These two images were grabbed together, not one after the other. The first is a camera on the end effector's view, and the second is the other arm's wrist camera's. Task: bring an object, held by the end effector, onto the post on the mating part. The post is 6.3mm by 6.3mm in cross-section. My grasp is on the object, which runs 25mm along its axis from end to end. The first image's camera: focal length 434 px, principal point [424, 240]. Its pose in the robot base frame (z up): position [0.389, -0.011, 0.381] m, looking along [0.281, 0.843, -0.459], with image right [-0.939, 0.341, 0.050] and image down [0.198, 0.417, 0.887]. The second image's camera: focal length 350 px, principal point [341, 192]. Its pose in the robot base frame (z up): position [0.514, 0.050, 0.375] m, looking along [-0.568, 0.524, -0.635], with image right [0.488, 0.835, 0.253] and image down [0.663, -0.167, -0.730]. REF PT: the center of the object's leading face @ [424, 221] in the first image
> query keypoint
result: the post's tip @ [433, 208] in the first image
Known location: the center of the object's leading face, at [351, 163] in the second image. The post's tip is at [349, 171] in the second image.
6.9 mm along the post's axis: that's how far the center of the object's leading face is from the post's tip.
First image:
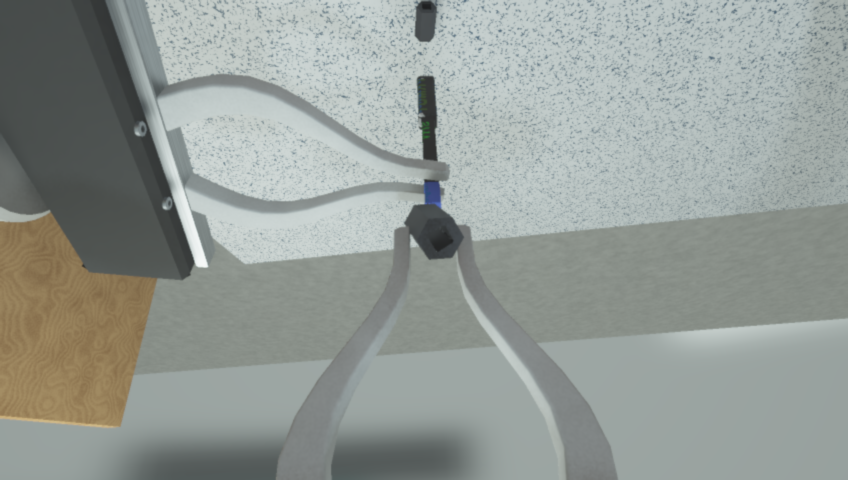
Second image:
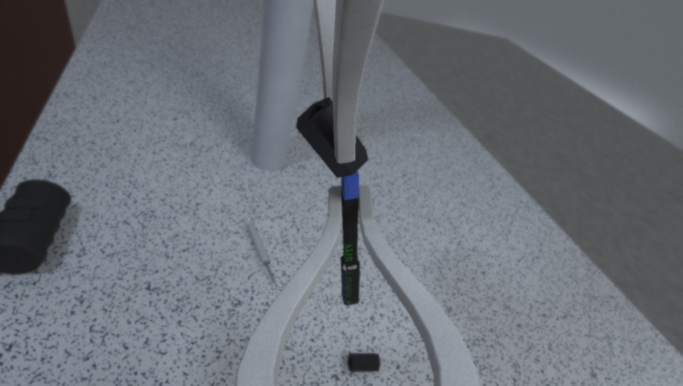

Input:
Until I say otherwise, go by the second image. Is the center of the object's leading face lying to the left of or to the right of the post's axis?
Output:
right

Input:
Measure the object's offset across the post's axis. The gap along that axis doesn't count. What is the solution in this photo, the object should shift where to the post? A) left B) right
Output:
A

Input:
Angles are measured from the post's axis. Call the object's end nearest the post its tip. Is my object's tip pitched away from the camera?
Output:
No.

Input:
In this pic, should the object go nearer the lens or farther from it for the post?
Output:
Farther

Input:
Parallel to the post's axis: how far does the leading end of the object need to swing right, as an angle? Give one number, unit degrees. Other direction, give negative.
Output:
-32

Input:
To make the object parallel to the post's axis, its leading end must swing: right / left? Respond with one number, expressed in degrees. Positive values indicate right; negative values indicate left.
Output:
-32

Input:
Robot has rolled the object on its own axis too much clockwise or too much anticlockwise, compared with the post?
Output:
anticlockwise

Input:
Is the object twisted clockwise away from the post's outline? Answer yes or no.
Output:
No

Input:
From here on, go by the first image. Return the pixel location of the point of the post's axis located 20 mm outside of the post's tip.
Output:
[435, 246]

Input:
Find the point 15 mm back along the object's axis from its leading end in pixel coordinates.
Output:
[433, 231]

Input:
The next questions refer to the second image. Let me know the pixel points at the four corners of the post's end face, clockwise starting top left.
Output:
[340, 167], [355, 165], [359, 175], [343, 178]

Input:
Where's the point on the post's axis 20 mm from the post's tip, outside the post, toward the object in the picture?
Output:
[349, 129]

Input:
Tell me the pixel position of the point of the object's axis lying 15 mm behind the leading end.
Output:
[329, 134]

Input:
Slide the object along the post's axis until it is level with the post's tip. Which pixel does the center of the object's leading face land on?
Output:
[351, 177]

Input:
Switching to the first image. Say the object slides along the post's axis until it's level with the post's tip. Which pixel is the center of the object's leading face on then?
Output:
[423, 209]

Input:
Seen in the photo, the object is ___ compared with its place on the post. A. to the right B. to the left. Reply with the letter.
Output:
B
